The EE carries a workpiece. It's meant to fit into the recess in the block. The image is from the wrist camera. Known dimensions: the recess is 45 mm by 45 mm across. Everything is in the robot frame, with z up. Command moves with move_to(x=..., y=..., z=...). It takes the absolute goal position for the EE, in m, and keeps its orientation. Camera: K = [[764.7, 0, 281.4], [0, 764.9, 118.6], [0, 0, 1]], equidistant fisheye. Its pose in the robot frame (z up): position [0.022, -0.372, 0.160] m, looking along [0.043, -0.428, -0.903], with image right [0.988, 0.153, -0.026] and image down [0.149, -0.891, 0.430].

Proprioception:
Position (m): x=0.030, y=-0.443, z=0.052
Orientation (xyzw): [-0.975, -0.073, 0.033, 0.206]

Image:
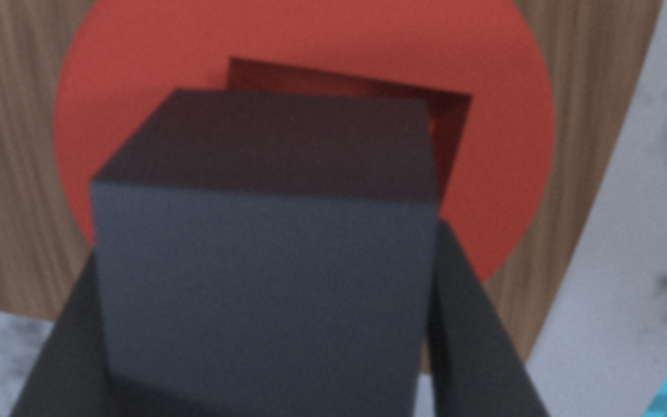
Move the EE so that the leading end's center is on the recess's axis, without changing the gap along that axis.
move_to(x=0.037, y=-0.443, z=0.052)
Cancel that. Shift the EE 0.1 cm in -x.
move_to(x=0.029, y=-0.443, z=0.052)
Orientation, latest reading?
[-0.975, -0.073, 0.033, 0.206]
